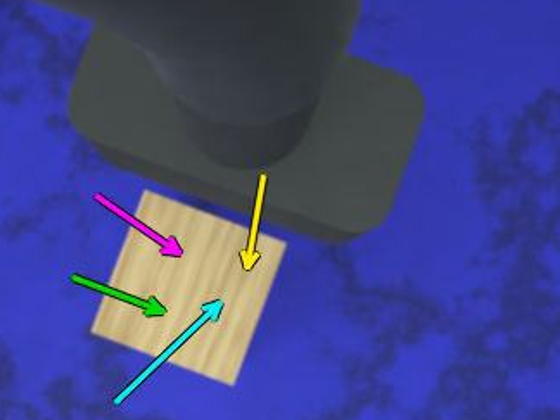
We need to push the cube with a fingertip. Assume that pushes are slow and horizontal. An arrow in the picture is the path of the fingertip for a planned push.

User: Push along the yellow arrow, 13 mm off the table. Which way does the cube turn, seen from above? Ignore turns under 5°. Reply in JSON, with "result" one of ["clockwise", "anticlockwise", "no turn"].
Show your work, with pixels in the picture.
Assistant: The push goes from (263, 176) to (247, 267).
In the picture, it goes mostly down.
The center of mass is at (194, 288).
The push's line passes right of the center of mass.
Pushing down, right of the center of mass, turns it clockwise.
Answer: {"result": "clockwise"}
